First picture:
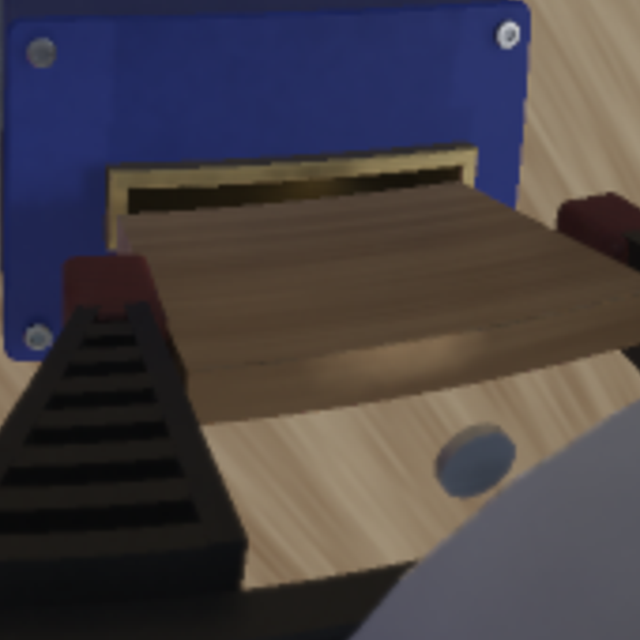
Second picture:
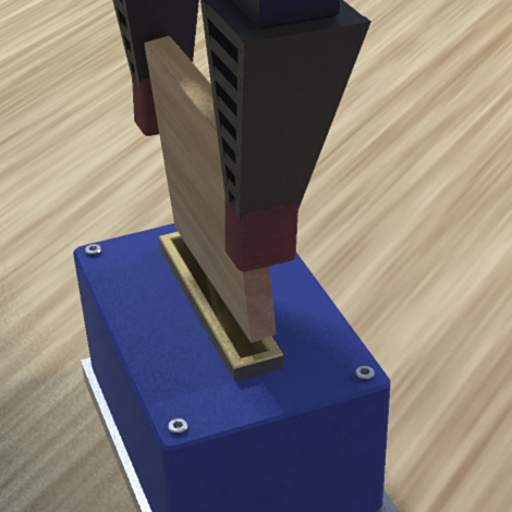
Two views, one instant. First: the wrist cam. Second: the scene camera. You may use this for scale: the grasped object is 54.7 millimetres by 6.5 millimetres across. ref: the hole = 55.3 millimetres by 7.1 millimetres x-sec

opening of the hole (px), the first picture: (302, 202)
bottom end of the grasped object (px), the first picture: (296, 221)
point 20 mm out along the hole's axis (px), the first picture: (343, 246)
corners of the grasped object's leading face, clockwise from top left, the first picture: (116, 214), (459, 180), (457, 219), (116, 255)
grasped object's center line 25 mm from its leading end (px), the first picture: (351, 273)
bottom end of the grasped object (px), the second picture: (222, 277)
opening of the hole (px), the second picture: (216, 290)
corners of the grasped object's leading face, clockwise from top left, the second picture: (174, 227), (196, 220), (276, 334), (251, 343)
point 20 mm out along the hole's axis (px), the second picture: (212, 227)
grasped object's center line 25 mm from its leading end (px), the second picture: (211, 196)
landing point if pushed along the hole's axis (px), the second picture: (223, 295)
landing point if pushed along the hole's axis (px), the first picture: (285, 209)

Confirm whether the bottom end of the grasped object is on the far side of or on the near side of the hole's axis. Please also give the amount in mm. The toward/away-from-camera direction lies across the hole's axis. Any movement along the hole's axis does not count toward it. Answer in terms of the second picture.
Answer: near side, 2 mm

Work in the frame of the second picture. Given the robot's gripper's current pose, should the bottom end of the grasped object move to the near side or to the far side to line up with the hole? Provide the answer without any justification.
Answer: far side

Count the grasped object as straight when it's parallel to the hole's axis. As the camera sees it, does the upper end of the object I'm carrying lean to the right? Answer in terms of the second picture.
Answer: No

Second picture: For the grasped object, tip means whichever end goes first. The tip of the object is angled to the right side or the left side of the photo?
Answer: It is angled to the right side.

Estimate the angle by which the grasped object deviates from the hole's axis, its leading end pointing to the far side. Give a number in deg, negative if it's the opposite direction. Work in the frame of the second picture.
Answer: 1

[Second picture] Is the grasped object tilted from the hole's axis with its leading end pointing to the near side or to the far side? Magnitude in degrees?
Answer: far side, 1 deg

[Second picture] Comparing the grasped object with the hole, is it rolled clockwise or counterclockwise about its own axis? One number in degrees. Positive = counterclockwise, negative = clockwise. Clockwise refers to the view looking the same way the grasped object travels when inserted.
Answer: 2

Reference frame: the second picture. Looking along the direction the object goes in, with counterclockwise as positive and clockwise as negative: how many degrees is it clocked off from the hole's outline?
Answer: 2°

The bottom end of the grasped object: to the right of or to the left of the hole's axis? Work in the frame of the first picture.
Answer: left

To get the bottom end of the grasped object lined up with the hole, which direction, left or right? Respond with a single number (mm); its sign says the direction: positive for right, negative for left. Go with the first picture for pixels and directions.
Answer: 3
